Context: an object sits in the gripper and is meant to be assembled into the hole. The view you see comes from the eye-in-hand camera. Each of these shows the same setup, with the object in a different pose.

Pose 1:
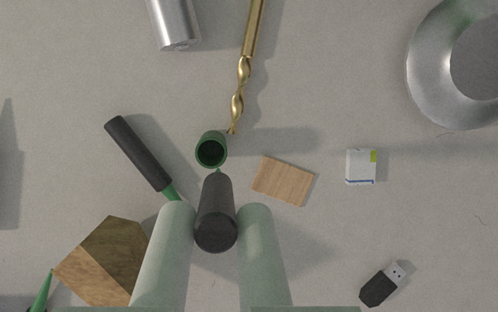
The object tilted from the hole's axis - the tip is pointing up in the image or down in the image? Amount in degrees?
down, 0.2 degrees

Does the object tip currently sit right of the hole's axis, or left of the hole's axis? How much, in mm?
right, 4.0 mm

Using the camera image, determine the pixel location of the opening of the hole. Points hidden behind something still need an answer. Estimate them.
(211, 153)

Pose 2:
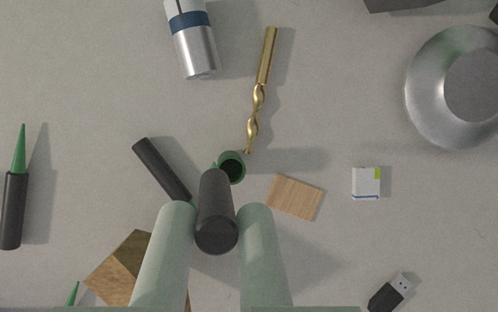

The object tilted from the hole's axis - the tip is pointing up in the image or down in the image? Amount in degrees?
up, 6.7 degrees

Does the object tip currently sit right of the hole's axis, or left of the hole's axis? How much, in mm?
left, 10.1 mm

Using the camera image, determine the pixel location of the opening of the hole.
(231, 170)

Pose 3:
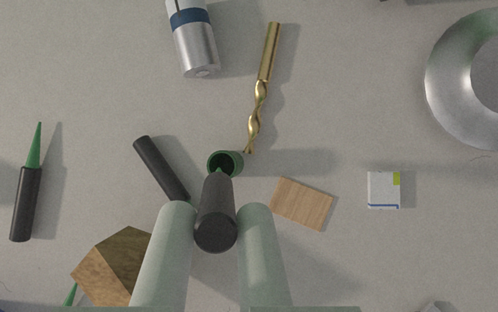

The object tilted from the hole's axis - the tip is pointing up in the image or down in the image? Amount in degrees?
up, 9.9 degrees

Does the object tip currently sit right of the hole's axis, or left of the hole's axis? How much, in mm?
right, 0.4 mm

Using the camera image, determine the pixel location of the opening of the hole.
(221, 165)

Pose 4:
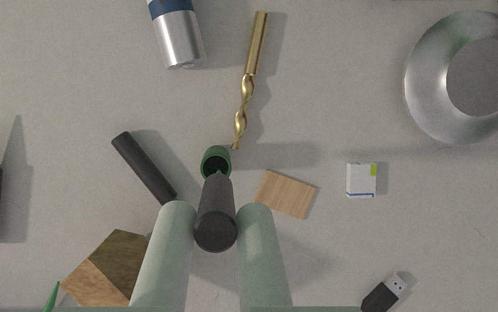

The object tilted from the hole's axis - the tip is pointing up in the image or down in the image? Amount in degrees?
up, 0.3 degrees

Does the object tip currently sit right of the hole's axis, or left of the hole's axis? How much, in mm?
right, 1.8 mm

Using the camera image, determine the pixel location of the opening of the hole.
(215, 168)

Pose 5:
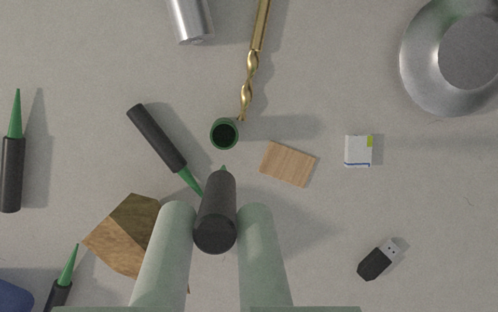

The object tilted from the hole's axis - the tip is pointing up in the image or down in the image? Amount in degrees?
up, 1.3 degrees

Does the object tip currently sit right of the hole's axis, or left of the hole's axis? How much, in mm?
left, 0.5 mm

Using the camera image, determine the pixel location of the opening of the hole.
(224, 135)

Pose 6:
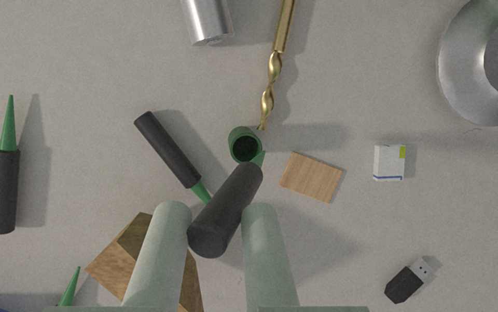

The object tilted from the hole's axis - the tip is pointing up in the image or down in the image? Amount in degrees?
up, 8.0 degrees

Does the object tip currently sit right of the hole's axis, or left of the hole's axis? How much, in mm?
right, 9.2 mm

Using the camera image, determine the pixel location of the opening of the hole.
(246, 149)

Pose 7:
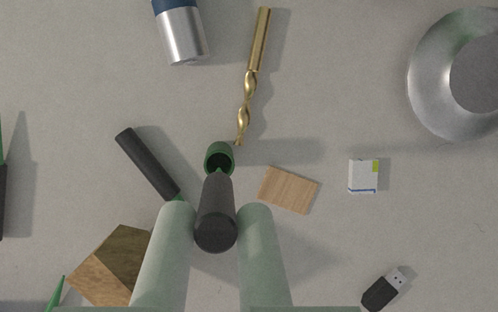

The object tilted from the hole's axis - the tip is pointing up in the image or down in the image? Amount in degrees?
0.0 degrees

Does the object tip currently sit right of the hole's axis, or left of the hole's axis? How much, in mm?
0.0 mm

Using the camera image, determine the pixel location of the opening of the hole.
(219, 165)

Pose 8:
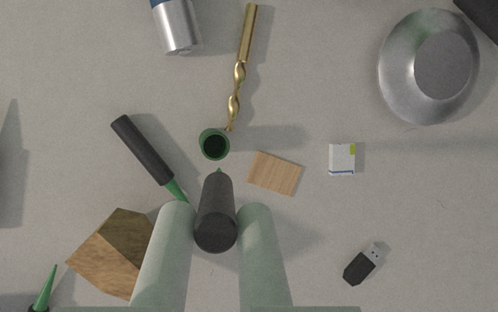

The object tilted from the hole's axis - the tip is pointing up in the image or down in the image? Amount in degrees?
up, 1.9 degrees

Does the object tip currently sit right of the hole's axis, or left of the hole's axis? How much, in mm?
left, 0.4 mm

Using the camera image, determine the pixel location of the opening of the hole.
(215, 146)
